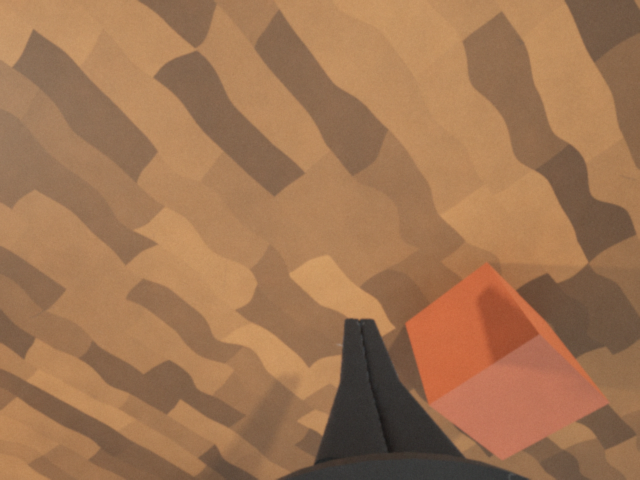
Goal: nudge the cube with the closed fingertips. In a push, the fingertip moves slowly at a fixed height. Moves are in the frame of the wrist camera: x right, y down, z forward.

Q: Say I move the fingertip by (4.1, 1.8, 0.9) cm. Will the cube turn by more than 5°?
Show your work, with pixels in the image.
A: The push goes from (359, 323) to (481, 373).
In the image, it goes mostly right.
The center of mass is at (494, 357). Projected to the push's height, it's at (508, 385).
The push's line passes through the center of mass.
Pushing right, through the center of mass, slides it with almost no turn.
Answer: No.

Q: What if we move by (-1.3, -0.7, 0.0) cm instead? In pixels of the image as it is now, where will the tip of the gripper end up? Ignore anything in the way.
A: (314, 301)

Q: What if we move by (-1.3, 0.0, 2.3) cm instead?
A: (317, 309)

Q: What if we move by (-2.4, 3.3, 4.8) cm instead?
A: (291, 377)
